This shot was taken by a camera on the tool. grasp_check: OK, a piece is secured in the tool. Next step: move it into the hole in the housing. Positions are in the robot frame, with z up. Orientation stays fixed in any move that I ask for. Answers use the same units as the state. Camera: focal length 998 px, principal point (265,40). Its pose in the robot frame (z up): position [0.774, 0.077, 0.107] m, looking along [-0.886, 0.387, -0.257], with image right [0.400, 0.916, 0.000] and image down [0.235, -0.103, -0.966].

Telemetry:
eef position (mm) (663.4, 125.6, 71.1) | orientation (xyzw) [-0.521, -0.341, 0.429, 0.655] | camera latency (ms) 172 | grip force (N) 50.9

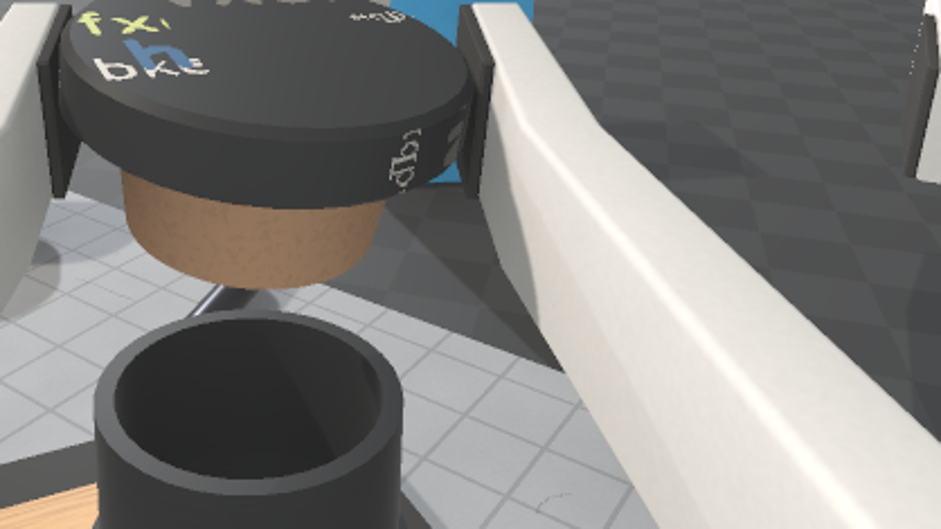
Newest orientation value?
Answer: [-0.521, -0.341, 0.429, 0.655]
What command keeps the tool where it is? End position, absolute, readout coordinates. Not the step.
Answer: (663.4, 125.6, 71.1)
